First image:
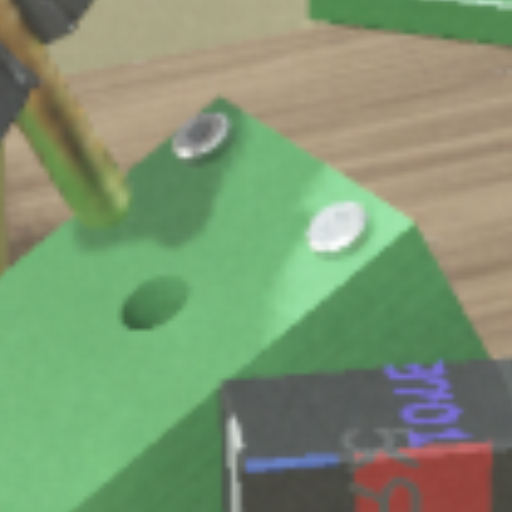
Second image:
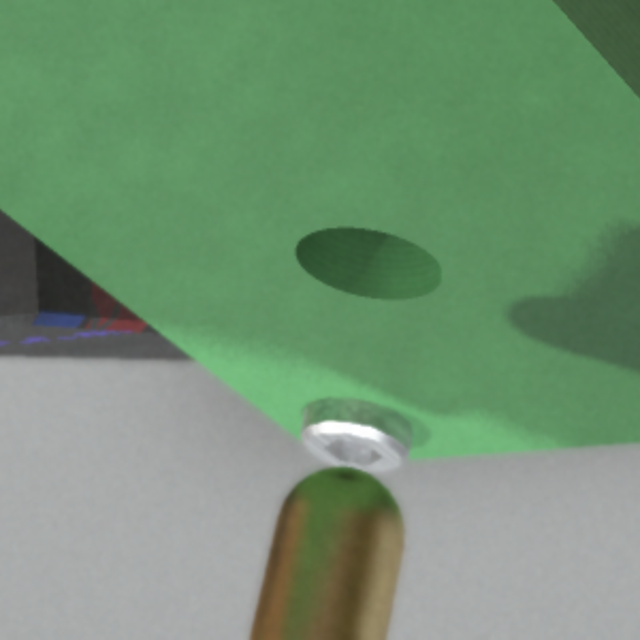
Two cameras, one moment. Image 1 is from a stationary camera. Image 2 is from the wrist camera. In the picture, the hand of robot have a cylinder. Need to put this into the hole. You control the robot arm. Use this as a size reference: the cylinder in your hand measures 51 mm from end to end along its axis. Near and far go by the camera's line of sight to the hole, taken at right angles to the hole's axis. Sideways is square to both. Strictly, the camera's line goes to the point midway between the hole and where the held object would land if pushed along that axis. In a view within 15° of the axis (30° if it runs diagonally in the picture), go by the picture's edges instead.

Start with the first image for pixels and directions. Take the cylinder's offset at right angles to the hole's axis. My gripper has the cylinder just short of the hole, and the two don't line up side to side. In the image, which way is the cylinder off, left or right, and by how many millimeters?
Right, 1 mm
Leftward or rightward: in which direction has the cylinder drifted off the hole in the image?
Rightward
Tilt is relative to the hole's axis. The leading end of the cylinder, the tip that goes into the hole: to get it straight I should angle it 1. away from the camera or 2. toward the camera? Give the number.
2
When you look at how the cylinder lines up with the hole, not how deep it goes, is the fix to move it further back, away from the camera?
No
